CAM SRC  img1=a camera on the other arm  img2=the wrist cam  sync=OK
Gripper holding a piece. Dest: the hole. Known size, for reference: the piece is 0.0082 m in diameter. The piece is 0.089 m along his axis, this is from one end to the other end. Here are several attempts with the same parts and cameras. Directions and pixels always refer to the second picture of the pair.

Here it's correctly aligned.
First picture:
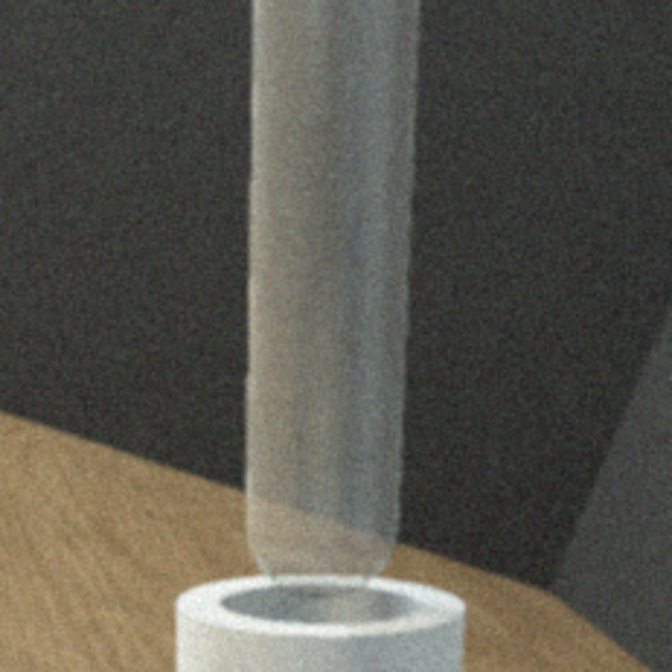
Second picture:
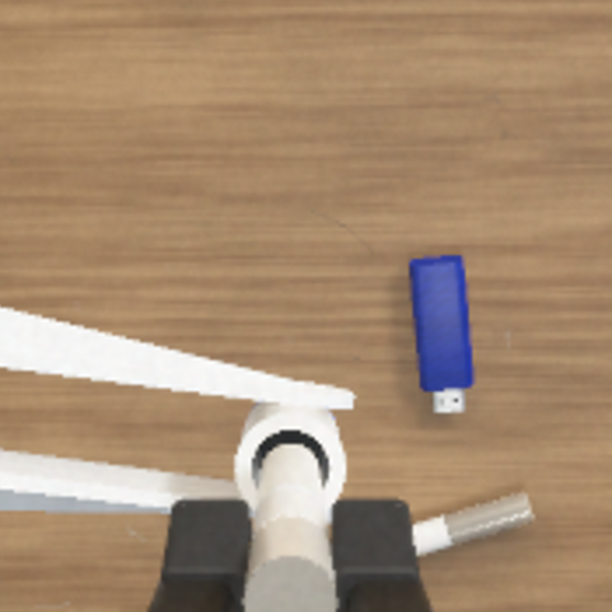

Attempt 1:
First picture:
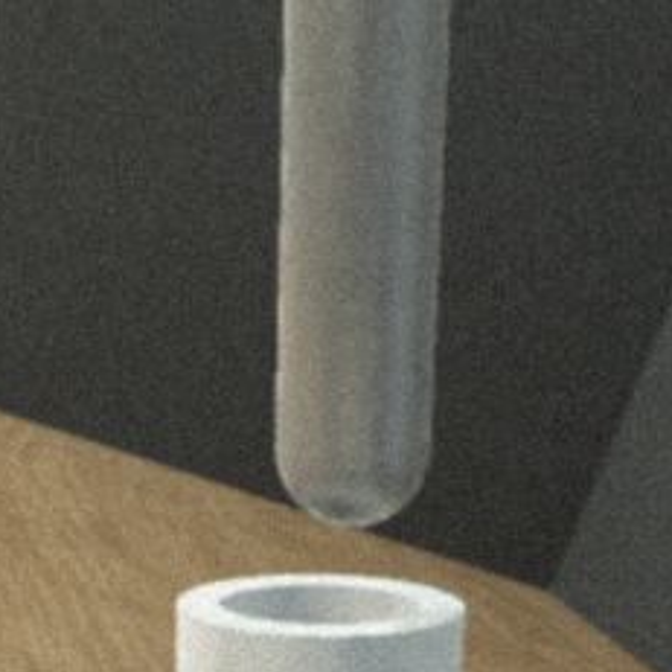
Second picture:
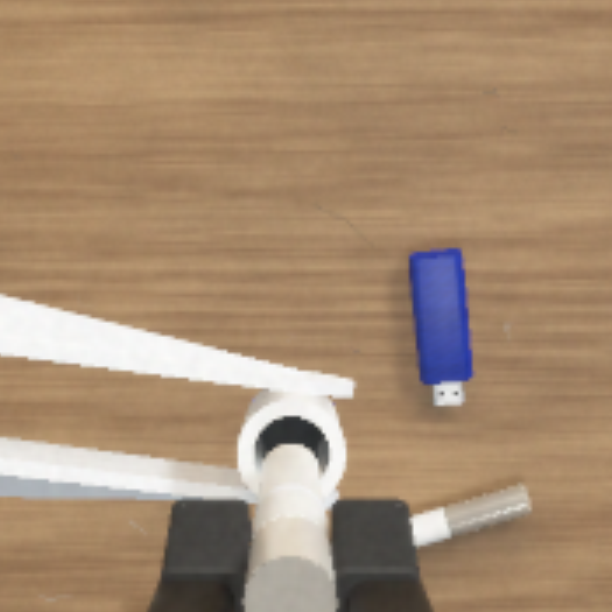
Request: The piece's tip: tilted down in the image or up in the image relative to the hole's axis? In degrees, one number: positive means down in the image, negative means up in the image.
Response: 0
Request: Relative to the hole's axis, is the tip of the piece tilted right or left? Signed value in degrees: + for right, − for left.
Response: 0
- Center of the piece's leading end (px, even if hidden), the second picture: x=290, y=469
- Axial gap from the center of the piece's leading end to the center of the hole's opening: 4.5 mm

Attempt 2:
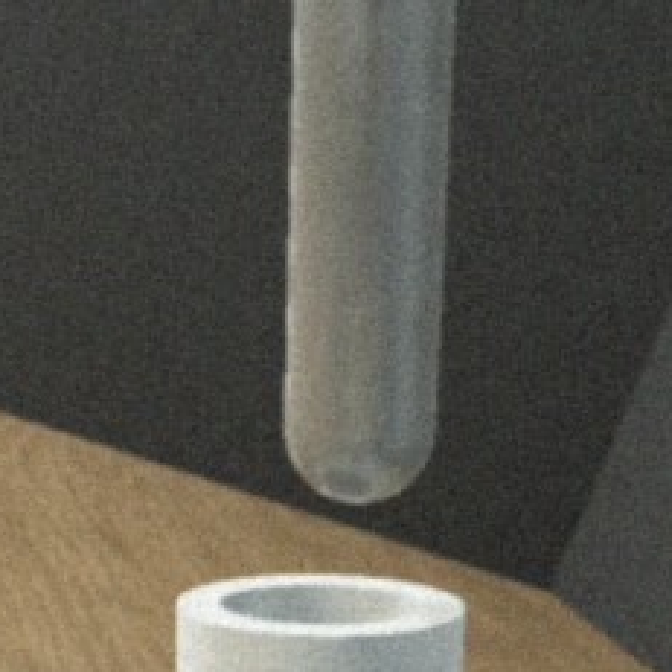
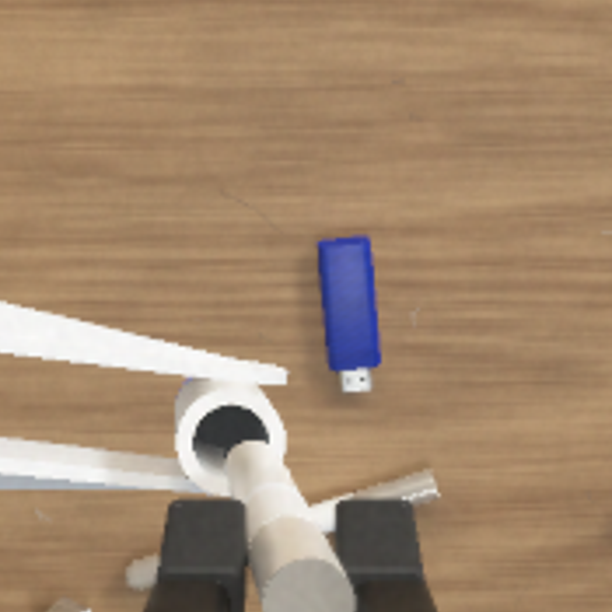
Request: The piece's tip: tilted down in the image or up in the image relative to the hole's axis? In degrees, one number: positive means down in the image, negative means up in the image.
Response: 0
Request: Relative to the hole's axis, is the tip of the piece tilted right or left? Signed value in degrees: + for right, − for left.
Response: 0
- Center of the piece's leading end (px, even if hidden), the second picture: x=251, y=465
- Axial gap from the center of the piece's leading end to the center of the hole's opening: 5.3 mm

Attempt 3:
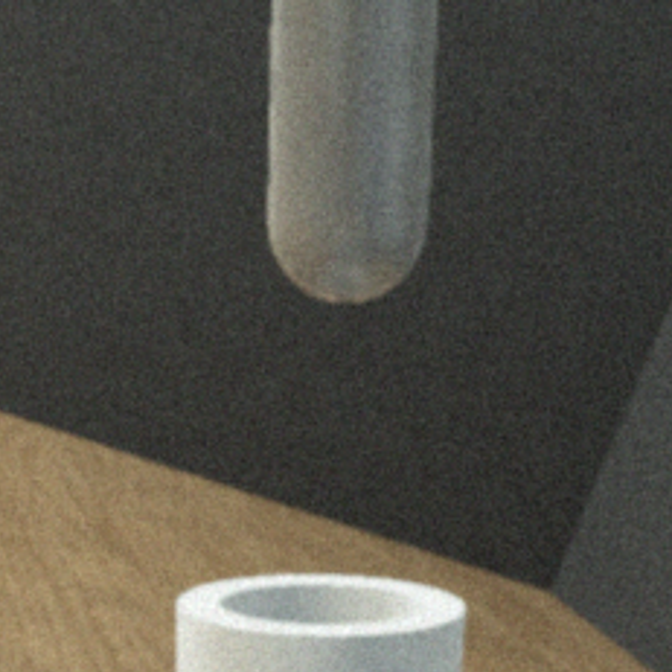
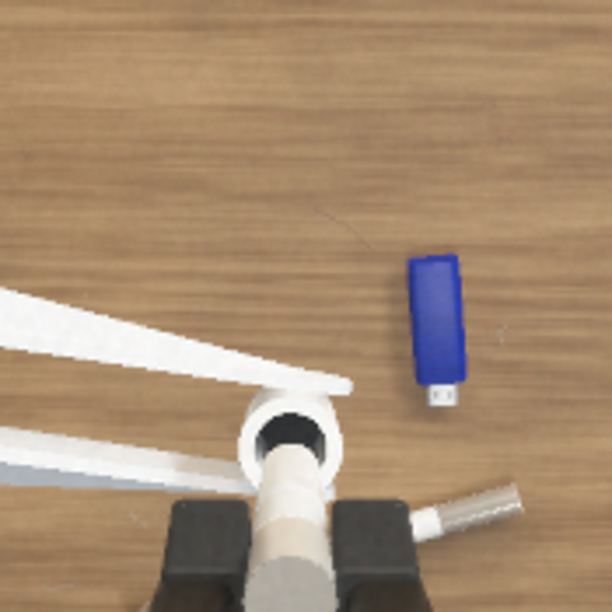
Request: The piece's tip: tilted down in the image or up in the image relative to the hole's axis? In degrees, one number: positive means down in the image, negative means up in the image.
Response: 0
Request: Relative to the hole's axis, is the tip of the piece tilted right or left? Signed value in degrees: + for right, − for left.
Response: 0
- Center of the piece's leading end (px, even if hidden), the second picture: x=290, y=469
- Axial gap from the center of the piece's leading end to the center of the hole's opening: 16.3 mm

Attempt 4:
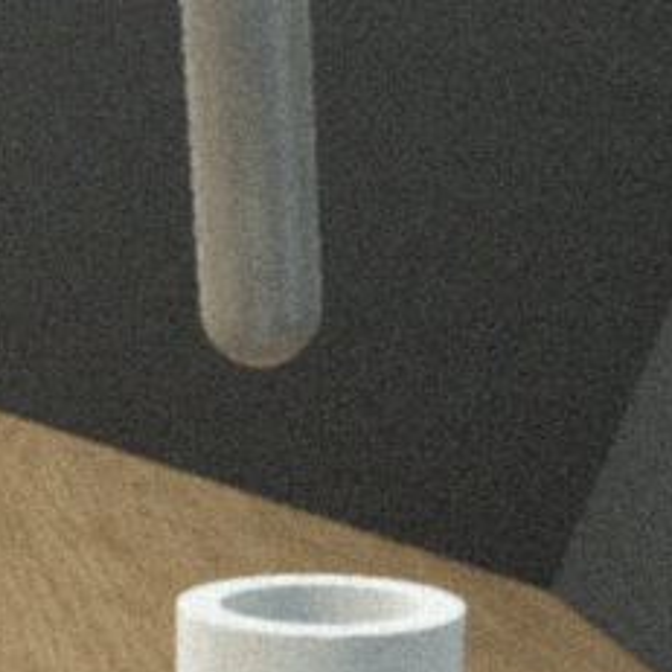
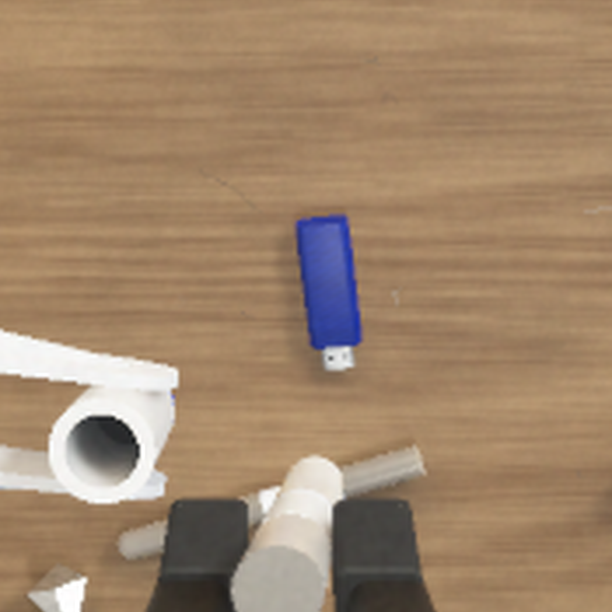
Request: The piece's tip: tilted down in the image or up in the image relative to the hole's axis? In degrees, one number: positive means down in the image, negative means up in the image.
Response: 5
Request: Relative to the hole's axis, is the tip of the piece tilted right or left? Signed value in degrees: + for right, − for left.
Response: 3
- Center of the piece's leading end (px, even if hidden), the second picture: x=315, y=482
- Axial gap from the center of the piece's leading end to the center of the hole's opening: 10.4 mm

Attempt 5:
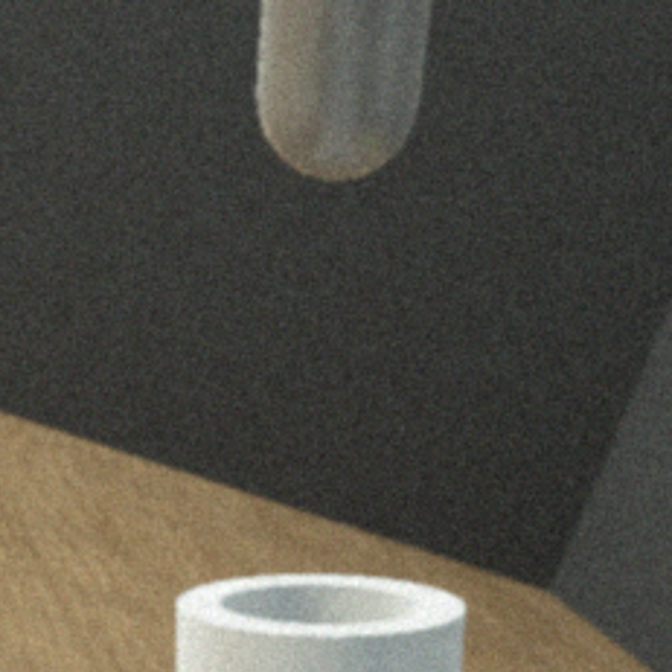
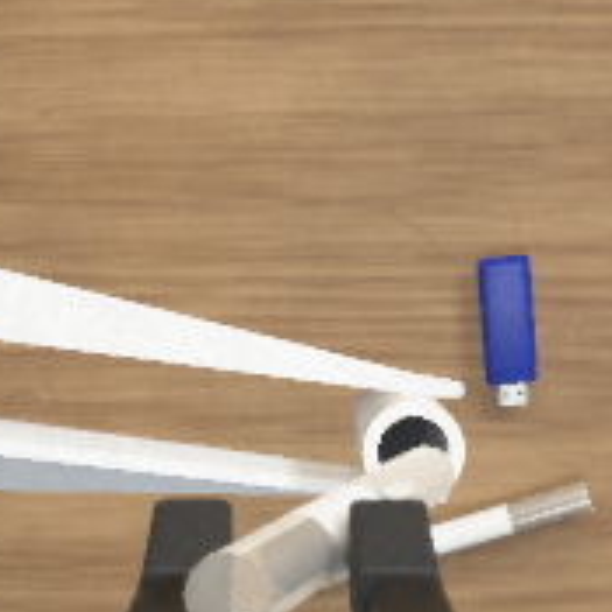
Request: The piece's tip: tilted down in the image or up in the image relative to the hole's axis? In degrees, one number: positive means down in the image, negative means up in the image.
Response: 0
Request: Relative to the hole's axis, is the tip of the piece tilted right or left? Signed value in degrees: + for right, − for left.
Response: 17
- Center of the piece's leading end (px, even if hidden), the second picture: x=431, y=472
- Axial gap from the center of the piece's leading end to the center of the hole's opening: 22.7 mm
